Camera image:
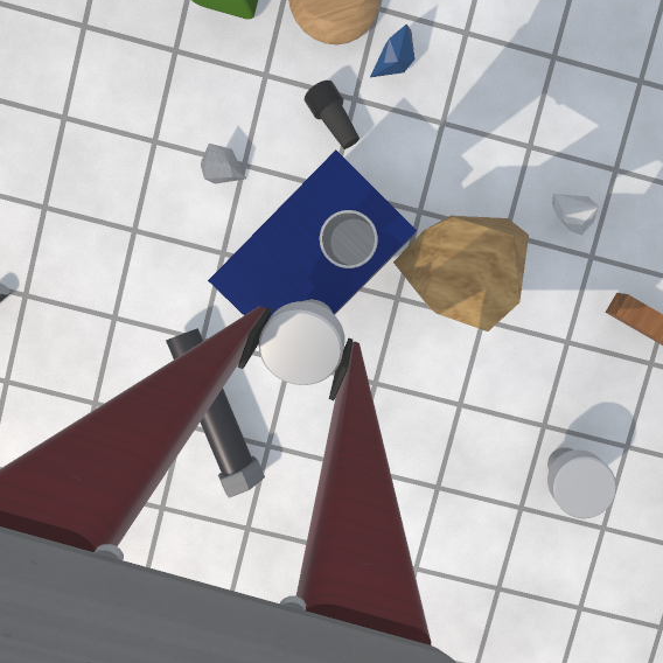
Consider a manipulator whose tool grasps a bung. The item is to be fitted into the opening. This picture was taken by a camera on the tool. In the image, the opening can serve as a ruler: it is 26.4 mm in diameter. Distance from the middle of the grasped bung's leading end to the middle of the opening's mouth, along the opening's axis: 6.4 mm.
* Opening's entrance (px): [348, 239]
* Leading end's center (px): [312, 319]
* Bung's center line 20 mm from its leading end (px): [305, 337]
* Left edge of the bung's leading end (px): [291, 319]
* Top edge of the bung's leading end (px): [311, 299]
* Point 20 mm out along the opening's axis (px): [344, 236]
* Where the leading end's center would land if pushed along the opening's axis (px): [314, 318]

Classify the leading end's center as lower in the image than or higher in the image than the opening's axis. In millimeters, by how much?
39.9 mm lower

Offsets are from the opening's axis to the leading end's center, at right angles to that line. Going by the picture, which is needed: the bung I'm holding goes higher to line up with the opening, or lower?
higher

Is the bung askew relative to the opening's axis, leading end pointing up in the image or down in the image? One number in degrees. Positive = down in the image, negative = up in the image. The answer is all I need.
-16

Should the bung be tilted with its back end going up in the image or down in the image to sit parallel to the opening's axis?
Up
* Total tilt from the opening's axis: 16°
